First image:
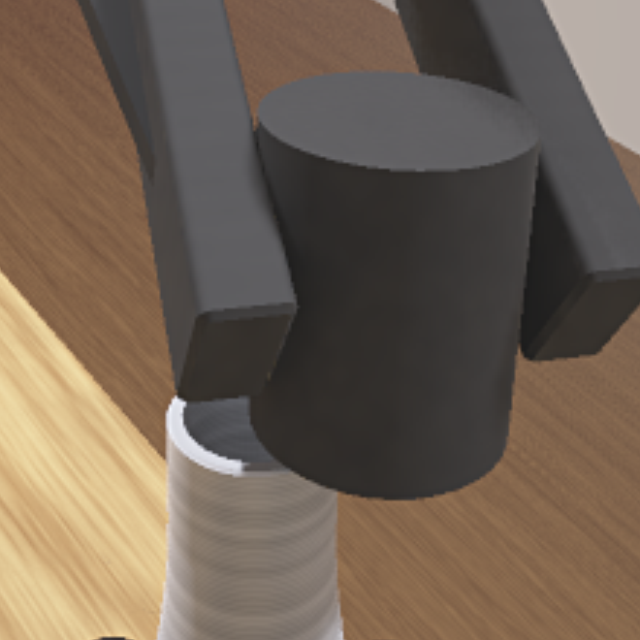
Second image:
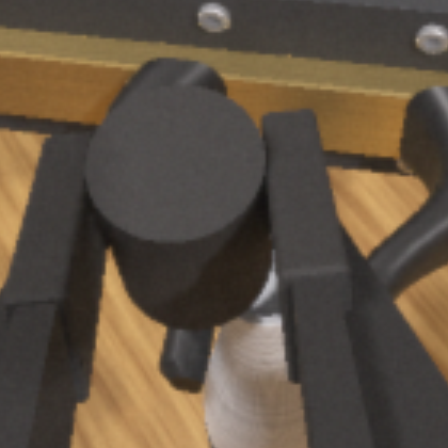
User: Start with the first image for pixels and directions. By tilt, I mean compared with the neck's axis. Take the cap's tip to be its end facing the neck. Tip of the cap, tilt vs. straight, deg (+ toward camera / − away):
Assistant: 2°
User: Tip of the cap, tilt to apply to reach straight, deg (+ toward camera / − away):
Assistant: -2°
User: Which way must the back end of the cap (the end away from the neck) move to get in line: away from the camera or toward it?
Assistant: Toward it
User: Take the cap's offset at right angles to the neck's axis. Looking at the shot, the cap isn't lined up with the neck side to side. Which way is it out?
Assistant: Right
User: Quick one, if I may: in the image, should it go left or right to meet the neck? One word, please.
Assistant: left
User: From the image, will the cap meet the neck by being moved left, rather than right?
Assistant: Yes
